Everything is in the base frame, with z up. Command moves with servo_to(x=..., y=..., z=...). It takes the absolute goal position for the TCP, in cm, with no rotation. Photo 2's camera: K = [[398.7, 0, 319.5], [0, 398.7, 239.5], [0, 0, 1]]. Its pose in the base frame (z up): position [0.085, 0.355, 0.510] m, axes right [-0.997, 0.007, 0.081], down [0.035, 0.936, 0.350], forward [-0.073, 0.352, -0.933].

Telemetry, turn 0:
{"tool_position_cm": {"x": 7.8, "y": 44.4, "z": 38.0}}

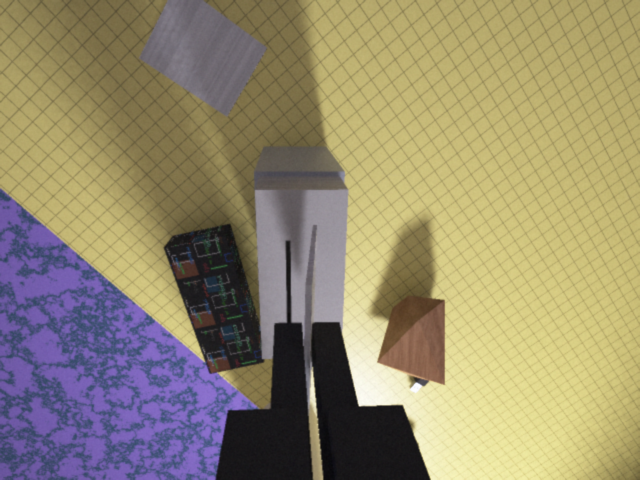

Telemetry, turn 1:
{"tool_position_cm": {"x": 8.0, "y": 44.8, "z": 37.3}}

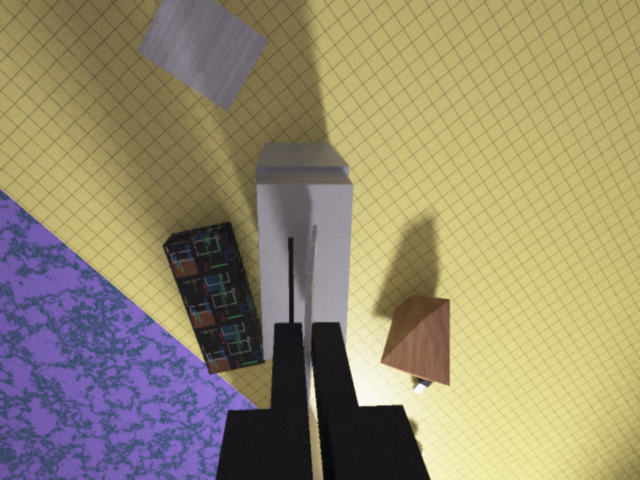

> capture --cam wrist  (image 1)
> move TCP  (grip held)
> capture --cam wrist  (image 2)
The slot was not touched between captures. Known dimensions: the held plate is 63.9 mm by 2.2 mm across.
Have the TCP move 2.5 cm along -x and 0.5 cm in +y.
servo_to(x=5.5, y=45.3, z=37.3)
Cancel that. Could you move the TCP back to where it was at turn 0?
servo_to(x=7.8, y=44.4, z=38.0)
